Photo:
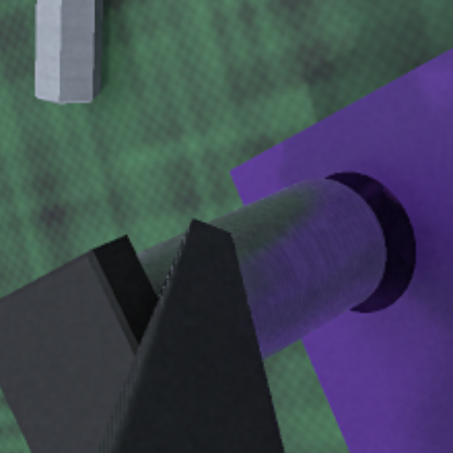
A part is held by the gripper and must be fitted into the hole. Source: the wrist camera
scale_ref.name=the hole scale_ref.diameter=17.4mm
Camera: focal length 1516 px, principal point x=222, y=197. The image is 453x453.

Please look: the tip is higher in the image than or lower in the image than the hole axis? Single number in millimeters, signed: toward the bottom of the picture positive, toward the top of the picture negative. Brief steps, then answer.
Tip at x=334, y=239, hole at x=354, y=242
Gap along the axis ≈ 3.1 mm
Pushed straight in, it lands at x=349, y=234
Its miss has a component of 9.7 px toward the top of the picture
Scale that way ≈ 8.32 px/mm
Offset = 9.7 / 8.32 = 1.2 mm
=> -1.2

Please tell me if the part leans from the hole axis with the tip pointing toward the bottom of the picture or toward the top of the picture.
up

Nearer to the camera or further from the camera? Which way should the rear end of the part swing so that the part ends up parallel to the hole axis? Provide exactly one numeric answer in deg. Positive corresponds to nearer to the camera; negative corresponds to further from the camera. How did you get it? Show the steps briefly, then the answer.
If it were straight, the part would be seen about 37° from end-on
It's seen about 35° from end-on
Its rear end leans 37 - 35 = 2° nearer to the camera, so its tip points further from the camera
=> -2
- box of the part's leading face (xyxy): [292, 190, 378, 288]
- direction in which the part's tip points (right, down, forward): [0.57, -0.24, 0.79]
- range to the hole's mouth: 18.3 cm
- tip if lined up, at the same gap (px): x=340, y=248
